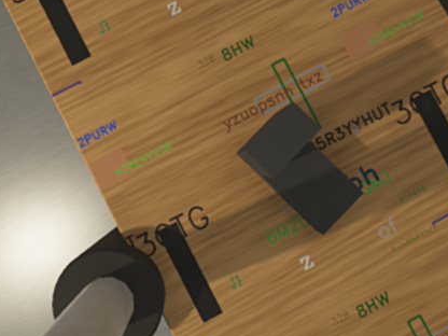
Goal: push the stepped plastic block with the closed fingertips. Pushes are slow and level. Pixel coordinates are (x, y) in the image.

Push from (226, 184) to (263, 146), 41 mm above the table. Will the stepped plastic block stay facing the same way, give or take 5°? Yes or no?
No
